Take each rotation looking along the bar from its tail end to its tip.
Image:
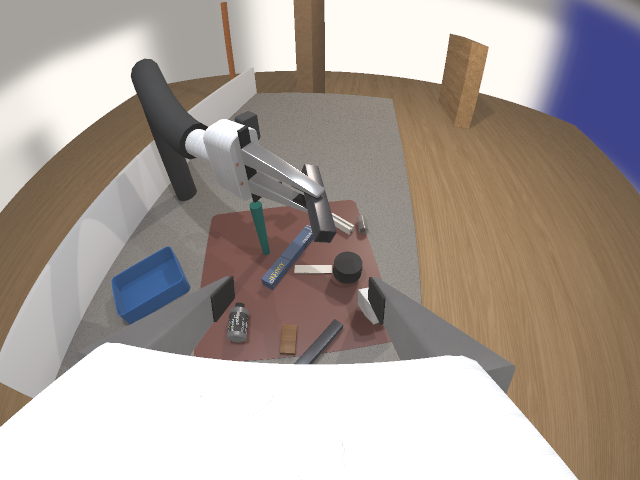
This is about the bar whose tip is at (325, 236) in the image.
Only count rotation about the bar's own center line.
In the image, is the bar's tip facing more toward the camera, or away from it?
toward
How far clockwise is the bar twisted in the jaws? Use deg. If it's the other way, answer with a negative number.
-19
